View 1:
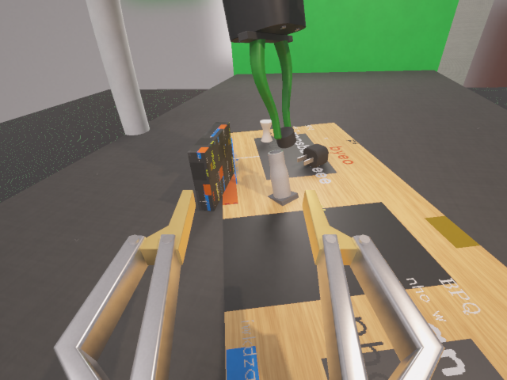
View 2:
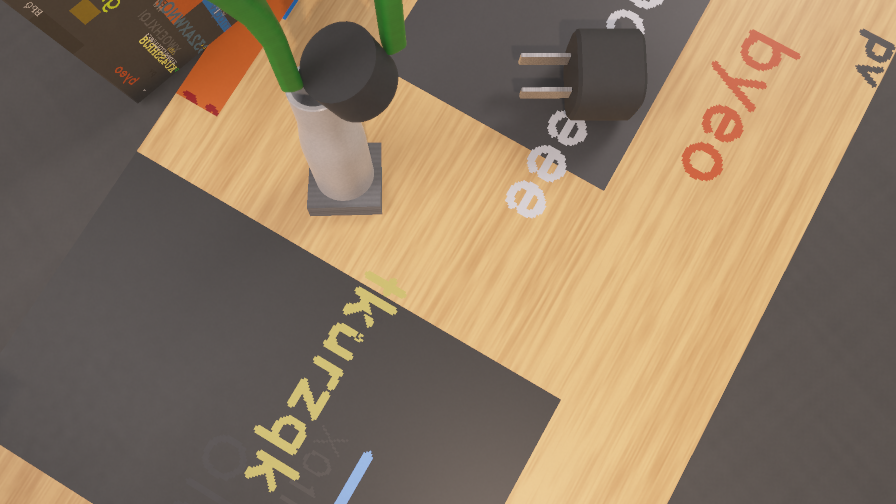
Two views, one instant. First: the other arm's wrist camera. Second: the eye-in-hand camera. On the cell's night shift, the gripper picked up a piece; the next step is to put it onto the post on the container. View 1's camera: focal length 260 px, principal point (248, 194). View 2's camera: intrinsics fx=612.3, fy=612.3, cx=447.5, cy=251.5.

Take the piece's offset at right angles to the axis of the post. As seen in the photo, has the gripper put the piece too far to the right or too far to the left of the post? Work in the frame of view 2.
It has put it too far to the right.
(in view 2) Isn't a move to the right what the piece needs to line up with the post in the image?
No
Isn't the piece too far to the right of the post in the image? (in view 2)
Yes
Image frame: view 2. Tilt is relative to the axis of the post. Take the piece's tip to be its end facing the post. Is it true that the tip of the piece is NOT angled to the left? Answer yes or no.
yes
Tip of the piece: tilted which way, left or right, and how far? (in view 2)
21.1° to the right
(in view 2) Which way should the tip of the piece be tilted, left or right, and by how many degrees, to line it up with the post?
Left, 21.1 degrees
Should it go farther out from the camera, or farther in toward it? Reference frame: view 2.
Farther out from the camera, 8.7 mm.
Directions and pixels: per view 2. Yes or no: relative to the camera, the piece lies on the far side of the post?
No
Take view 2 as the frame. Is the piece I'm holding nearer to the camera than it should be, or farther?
It's nearer than it should be.
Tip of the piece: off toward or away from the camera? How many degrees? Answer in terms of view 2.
Away, 5.8°
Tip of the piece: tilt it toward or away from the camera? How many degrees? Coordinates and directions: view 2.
Toward, 5.8°
